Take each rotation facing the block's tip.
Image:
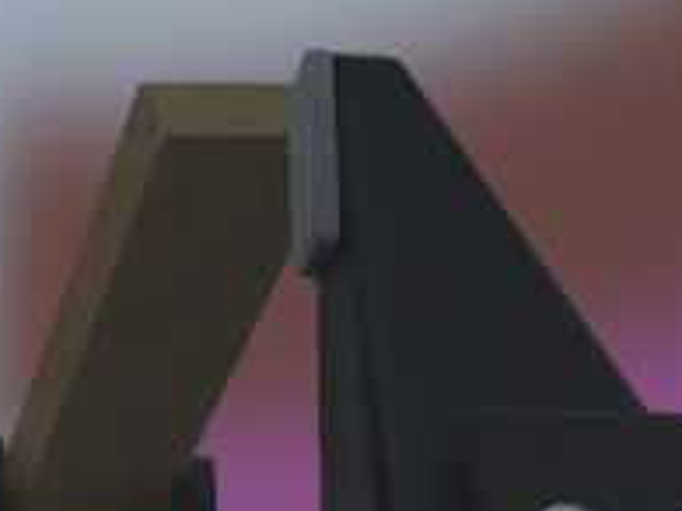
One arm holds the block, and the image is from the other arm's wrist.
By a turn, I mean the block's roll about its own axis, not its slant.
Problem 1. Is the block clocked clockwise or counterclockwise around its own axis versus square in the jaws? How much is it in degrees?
counterclockwise, 17°
